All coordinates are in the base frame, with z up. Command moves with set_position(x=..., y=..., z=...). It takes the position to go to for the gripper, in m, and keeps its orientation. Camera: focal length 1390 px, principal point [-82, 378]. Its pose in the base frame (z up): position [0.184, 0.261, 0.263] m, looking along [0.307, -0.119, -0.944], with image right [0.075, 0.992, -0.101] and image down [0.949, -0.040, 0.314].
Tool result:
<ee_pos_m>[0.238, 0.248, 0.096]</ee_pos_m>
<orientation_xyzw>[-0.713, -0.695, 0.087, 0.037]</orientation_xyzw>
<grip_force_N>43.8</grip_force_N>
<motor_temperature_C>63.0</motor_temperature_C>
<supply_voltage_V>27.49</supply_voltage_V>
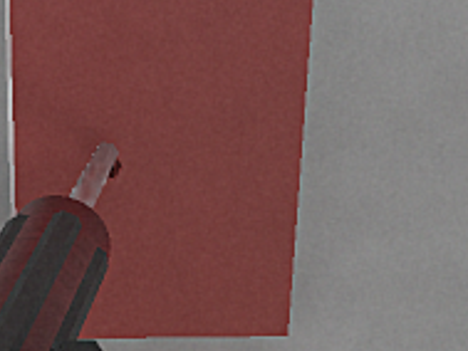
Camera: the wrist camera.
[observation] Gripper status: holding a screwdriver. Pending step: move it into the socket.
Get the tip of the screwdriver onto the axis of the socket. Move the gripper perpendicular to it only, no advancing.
set_position(x=0.241, y=0.248, z=0.095)
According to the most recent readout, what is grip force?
43.8 N
